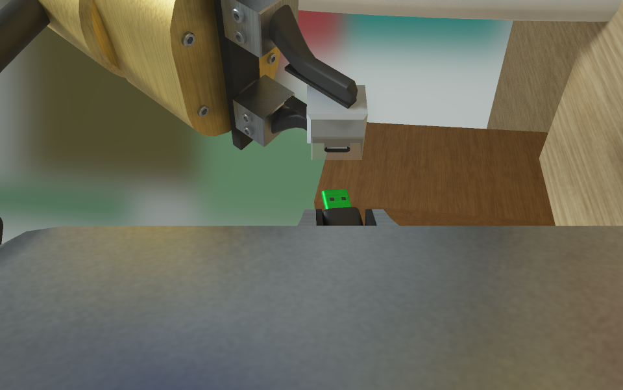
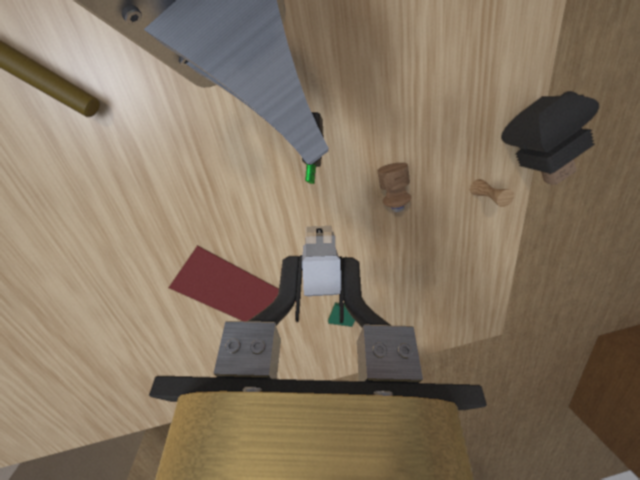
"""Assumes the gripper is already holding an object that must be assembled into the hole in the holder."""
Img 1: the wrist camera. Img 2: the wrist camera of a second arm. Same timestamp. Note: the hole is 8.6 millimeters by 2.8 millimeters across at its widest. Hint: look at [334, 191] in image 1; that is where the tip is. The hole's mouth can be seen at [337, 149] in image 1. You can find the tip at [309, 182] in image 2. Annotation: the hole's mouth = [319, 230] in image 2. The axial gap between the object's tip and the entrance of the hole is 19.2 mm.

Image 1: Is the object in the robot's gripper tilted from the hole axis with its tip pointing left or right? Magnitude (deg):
left, 10 degrees

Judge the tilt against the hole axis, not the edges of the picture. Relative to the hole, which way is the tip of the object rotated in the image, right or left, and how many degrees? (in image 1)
Left, 10 degrees

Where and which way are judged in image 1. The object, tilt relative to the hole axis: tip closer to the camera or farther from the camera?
closer

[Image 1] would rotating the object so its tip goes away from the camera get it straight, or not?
yes

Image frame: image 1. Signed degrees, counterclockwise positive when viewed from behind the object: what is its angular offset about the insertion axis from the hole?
-14

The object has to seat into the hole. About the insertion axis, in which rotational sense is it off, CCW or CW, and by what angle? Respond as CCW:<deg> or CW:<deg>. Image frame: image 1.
CW:14

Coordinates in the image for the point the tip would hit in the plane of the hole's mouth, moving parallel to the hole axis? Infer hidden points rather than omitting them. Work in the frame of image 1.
[332, 143]

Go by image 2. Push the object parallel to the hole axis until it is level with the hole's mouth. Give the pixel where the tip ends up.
[311, 231]

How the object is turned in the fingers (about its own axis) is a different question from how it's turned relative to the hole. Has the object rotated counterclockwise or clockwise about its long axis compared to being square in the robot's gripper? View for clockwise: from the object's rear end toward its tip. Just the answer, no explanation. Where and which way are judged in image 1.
clockwise

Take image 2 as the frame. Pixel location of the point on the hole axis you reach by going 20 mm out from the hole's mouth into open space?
[318, 180]

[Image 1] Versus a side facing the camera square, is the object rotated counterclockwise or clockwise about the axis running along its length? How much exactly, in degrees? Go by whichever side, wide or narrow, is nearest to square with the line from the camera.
clockwise, 24 degrees

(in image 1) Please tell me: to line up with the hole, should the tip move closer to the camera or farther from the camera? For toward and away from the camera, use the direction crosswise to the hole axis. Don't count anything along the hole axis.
farther

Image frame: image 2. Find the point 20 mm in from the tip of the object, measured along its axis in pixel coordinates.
[314, 128]

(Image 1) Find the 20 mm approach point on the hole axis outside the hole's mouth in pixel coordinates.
[339, 199]

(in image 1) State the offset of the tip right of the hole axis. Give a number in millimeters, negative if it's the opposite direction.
-1

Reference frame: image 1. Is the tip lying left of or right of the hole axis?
left

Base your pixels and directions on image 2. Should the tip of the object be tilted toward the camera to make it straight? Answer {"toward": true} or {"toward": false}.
{"toward": false}

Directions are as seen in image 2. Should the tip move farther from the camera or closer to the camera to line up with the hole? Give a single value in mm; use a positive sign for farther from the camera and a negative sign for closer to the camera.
2

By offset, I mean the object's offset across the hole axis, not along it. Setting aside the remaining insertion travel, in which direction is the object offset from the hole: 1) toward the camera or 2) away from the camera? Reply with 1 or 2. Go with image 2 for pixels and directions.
1

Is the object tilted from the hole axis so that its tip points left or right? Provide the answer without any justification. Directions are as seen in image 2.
left

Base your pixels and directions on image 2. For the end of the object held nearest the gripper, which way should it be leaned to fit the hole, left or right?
left
